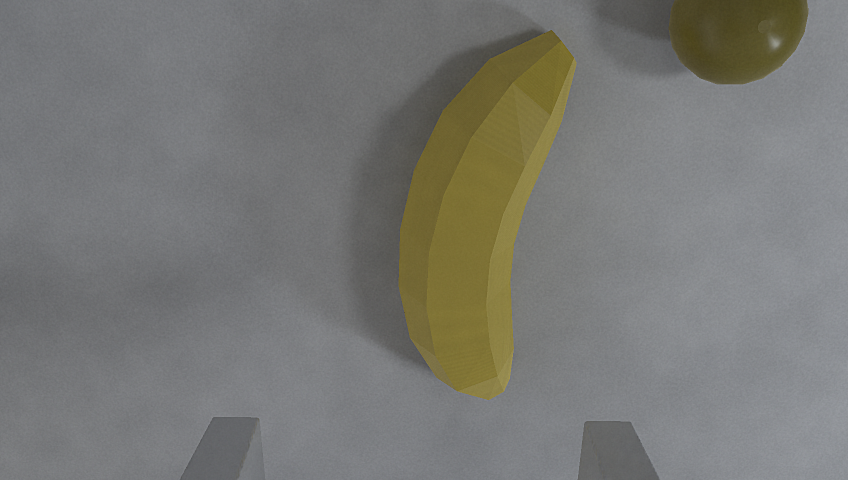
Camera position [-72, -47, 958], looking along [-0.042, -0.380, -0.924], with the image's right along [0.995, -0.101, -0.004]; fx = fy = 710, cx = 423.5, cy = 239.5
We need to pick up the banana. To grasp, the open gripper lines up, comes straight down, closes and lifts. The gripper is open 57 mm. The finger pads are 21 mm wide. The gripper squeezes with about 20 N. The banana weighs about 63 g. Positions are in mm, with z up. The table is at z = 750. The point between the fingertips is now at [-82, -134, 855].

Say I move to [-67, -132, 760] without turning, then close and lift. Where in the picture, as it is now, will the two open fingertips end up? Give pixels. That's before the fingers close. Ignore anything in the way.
[378, 246] and [566, 248]

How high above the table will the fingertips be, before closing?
10 mm

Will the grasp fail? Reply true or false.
false
